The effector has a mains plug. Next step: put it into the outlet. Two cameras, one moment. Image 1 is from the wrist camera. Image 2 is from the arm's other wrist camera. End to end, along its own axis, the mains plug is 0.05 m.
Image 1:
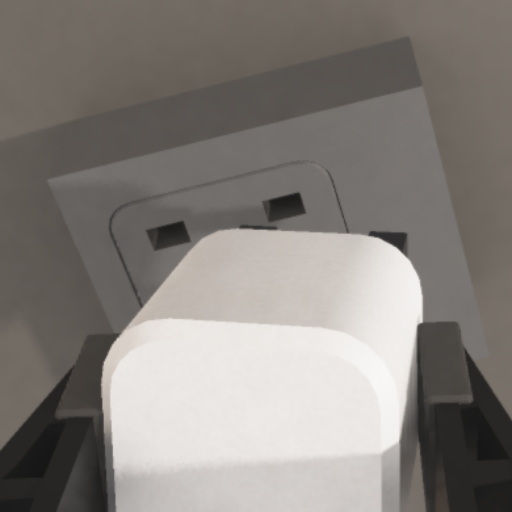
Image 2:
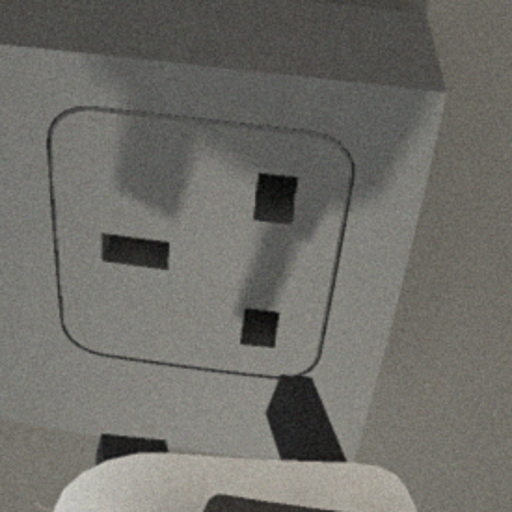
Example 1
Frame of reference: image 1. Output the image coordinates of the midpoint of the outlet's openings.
[241, 262]

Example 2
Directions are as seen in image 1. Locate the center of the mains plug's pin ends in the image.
[325, 292]

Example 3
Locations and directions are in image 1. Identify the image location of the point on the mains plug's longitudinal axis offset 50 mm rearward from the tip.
[245, 475]

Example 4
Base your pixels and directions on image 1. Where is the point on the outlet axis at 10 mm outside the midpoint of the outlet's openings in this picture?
[238, 297]

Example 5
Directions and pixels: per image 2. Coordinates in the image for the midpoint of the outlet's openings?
[192, 259]

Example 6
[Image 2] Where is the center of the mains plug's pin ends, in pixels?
[189, 450]

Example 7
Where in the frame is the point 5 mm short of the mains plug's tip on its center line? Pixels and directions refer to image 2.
[195, 479]

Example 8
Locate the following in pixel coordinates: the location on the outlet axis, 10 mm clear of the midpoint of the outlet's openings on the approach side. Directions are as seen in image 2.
[180, 313]

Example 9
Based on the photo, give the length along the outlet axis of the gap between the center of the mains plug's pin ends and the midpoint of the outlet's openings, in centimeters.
1.8 cm

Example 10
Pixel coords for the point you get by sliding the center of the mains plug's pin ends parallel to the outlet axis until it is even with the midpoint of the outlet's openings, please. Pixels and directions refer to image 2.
[207, 349]

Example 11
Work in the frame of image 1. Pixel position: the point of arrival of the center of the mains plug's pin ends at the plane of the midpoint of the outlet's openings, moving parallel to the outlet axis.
[322, 230]

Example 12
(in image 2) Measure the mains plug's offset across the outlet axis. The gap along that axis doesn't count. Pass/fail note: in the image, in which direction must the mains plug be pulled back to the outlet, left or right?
Left

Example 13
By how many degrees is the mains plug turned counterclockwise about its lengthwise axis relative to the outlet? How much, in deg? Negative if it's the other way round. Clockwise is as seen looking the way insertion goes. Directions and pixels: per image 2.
-13

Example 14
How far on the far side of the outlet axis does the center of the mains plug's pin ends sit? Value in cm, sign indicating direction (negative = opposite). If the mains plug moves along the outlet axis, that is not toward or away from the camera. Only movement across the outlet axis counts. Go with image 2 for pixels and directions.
1.6

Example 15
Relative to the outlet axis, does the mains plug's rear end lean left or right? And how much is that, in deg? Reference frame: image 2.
Right, 15°

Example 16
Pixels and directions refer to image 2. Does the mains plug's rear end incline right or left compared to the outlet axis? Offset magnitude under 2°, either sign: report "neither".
Right

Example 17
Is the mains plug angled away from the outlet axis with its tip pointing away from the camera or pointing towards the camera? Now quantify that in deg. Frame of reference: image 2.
Away, 11°

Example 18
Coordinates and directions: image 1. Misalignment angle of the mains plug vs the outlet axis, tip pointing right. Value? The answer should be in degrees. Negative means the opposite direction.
13

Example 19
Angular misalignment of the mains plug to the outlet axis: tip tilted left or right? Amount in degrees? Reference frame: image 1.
Right, 13°
